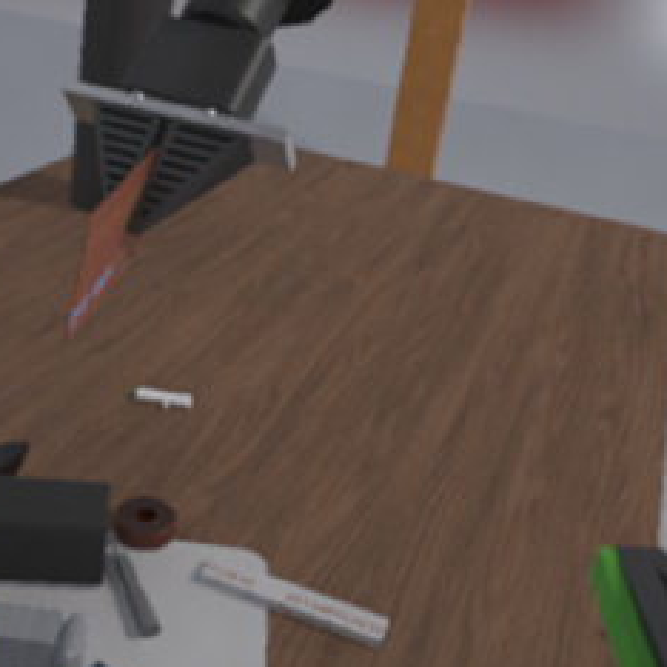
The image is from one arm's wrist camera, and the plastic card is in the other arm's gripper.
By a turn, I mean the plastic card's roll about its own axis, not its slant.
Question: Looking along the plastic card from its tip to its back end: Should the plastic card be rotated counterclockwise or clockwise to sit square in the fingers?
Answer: counterclockwise
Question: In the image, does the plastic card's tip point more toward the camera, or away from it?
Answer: toward
